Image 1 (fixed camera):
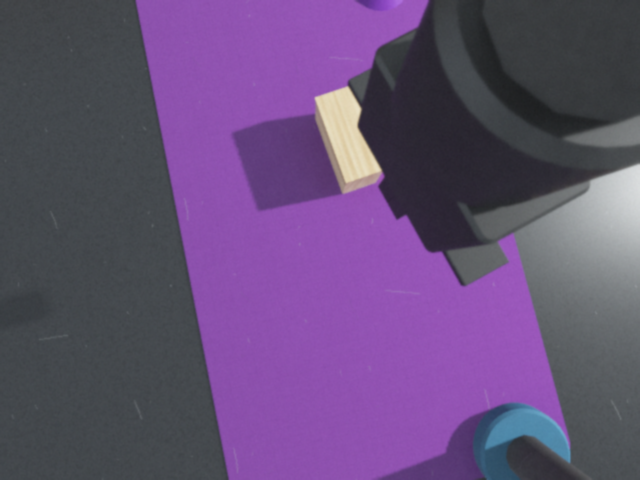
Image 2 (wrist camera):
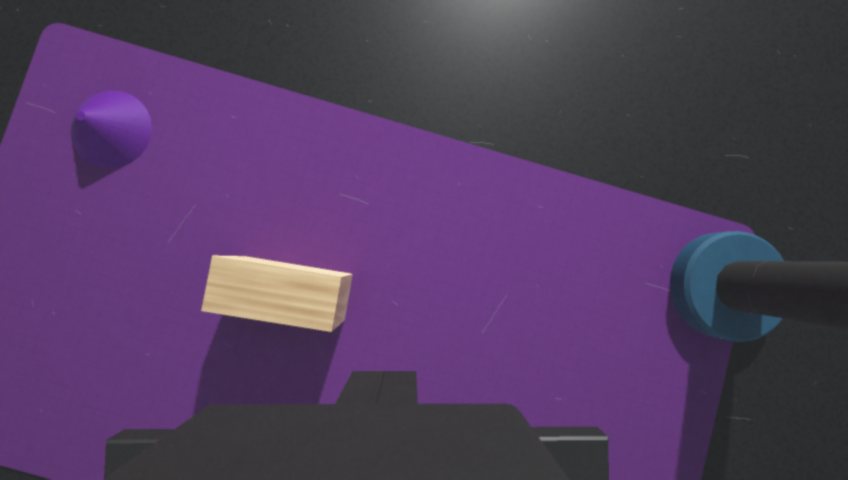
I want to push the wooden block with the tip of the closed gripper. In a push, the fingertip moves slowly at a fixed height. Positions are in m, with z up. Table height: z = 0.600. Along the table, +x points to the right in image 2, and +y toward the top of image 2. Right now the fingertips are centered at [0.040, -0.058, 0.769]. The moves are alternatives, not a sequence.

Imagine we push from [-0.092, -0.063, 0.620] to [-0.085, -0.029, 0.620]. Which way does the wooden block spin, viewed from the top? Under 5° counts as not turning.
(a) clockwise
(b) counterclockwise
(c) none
a

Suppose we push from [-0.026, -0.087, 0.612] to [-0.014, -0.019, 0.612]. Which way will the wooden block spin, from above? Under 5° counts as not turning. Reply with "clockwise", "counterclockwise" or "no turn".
counterclockwise

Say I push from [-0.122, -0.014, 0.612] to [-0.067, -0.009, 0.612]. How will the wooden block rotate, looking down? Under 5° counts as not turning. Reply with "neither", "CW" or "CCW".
CW

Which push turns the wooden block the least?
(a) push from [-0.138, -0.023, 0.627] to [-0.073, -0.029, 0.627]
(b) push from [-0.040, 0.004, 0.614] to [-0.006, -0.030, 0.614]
(a)

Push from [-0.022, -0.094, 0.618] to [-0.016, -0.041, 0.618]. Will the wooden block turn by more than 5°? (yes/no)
yes
